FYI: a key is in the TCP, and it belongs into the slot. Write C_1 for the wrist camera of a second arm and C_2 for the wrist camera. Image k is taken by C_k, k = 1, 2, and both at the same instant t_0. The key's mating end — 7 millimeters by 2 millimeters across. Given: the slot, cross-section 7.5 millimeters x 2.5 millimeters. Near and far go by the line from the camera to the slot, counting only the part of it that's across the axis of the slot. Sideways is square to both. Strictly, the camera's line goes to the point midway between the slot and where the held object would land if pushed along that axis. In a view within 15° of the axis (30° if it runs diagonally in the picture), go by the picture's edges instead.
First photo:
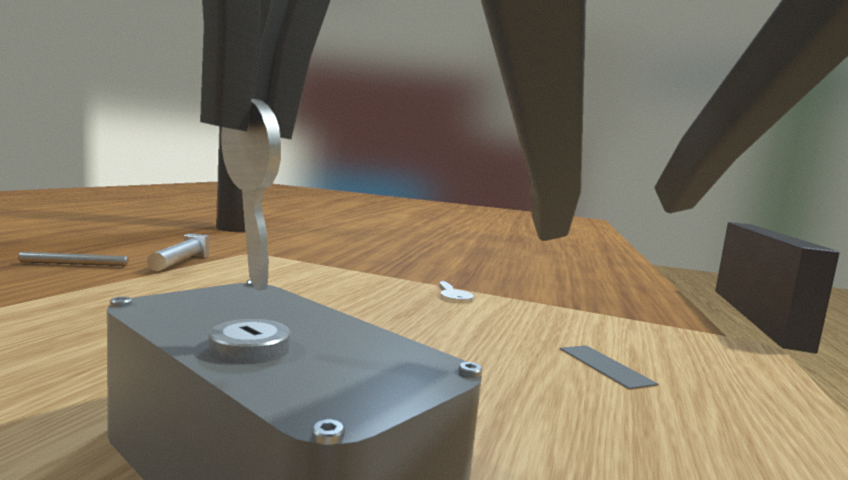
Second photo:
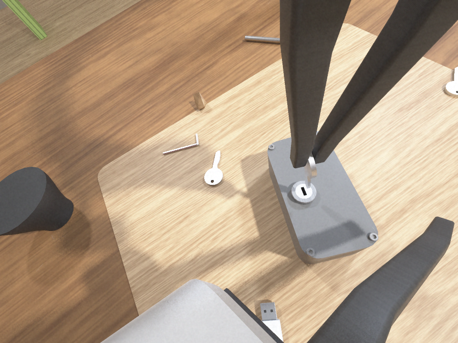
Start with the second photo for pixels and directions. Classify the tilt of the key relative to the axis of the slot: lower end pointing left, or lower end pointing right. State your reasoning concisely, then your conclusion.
Lower end at (307,187)
30 mm back along its center line: (307,166)
If it were straight, that would be at (312,168)
The difference has a component of 5.4 px left
At about 1.64 px/mm, that's 5.4 / 1.64 = 3.3 mm
Its upper end leans asin(3.3 / 30) = 6° that way, so its lower end points right
=> Right

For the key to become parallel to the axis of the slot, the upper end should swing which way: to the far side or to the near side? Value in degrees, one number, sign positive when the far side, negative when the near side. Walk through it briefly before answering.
Lower end at (307,187)
30 mm back along its center line: (307,166)
If it were straight, that would be at (312,168)
The difference has a component of 1.2 px to the far side
At about 1.34 px/mm, that's 1.2 / 1.34 = 0.9 mm
Its upper end leans asin(0.9 / 30) = 2° that way, so its lower end points to the near side
=> -2

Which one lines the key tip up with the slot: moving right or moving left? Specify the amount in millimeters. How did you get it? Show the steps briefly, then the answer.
Lower end at (307,187), slot at (303,191)
Gap along the axis ≈ 11.1 mm
Pushed straight in, it lands at (306,192)
Its miss has a component of 2.8 px right
Scale that way ≈ 1.31 px/mm
Offset = 2.8 / 1.31 = 2.1 mm
=> Left, 2.1 mm
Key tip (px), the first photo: (261,289)
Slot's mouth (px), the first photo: (250,330)
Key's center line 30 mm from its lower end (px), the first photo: (251,168)
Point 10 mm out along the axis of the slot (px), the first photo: (252,292)
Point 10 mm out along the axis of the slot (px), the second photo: (305,186)
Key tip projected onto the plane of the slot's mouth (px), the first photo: (259,331)

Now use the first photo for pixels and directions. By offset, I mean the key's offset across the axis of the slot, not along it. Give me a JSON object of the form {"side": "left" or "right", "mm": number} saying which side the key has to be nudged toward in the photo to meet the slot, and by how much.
{"side": "left", "mm": 2.1}

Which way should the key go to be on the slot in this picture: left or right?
left

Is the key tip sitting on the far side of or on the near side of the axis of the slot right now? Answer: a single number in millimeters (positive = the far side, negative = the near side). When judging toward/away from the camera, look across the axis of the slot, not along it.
-0.8
